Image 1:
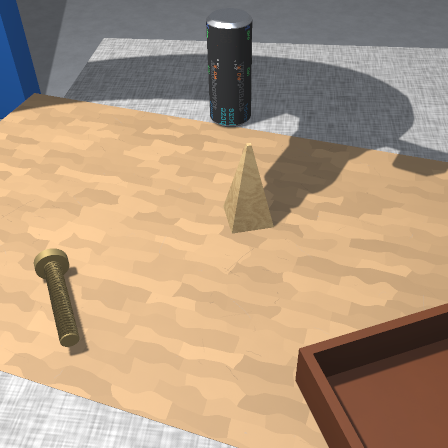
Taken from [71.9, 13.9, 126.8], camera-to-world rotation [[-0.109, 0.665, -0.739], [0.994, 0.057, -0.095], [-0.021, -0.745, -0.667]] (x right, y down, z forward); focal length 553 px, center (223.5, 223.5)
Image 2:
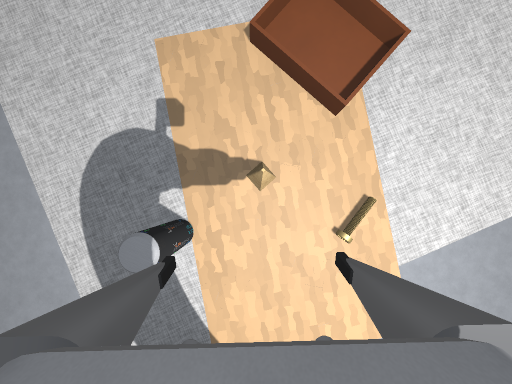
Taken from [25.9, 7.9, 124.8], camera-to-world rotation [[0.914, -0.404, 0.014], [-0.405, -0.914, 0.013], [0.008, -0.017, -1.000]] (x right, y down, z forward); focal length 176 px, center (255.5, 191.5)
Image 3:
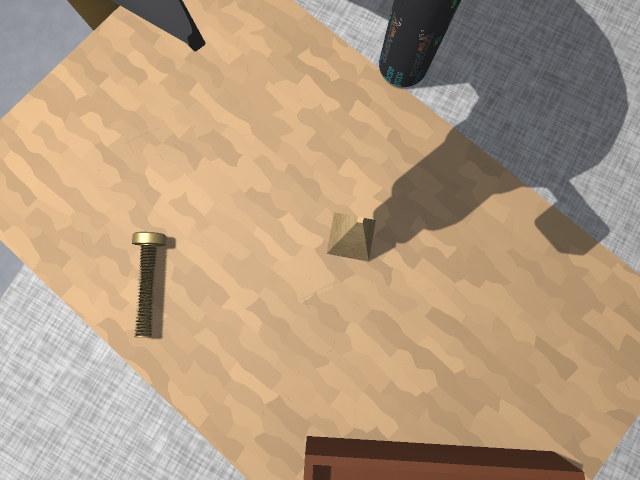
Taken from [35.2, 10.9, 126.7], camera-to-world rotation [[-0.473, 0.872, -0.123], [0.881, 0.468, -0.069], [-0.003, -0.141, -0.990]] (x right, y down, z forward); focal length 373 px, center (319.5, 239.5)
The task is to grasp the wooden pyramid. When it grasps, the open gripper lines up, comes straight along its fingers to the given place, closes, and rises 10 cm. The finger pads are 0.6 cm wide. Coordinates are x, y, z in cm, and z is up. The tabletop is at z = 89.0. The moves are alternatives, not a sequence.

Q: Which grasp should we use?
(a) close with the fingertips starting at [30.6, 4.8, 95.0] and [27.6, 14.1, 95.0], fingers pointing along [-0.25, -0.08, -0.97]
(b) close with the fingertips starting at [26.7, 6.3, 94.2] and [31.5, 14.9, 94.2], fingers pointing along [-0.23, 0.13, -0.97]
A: (a)
